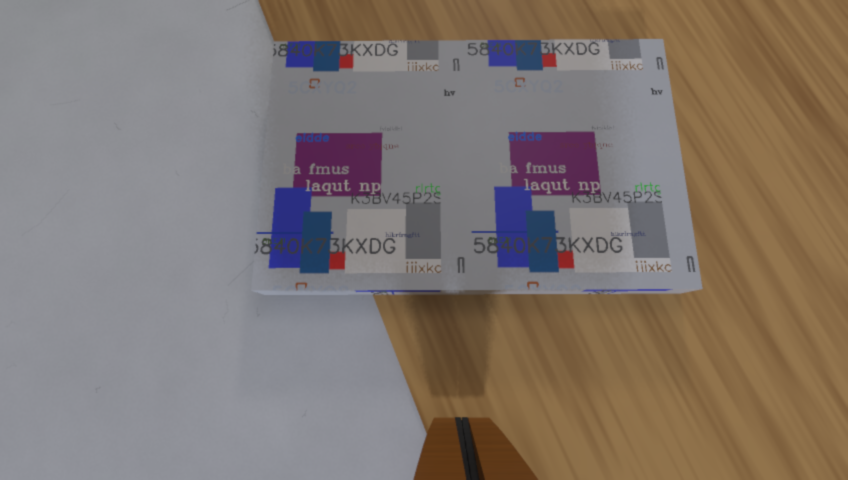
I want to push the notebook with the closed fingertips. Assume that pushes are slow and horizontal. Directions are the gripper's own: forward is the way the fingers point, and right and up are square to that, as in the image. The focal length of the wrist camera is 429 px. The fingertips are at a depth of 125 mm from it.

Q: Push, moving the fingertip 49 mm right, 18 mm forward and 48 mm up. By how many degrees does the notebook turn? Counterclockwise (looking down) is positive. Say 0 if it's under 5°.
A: 12

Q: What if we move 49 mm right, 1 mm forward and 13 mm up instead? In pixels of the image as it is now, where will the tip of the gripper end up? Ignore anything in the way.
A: [630, 380]
